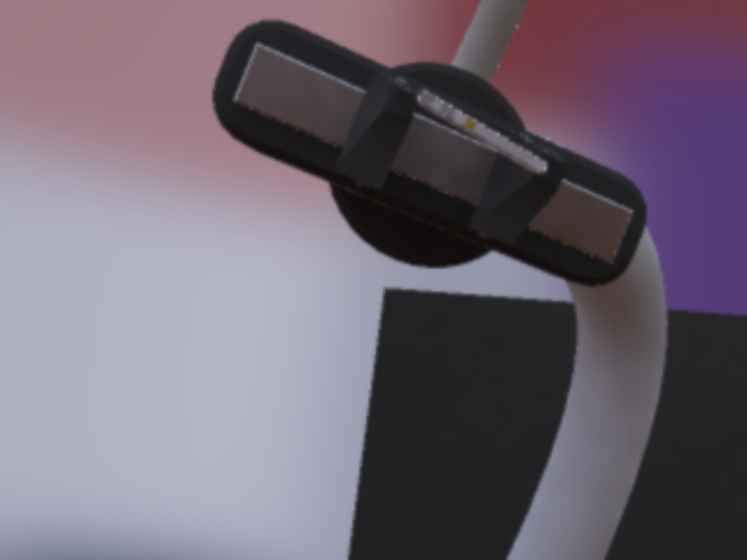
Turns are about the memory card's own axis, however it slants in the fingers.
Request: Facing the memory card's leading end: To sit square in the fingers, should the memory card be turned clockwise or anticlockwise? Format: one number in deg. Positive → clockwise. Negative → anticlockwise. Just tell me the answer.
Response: -7
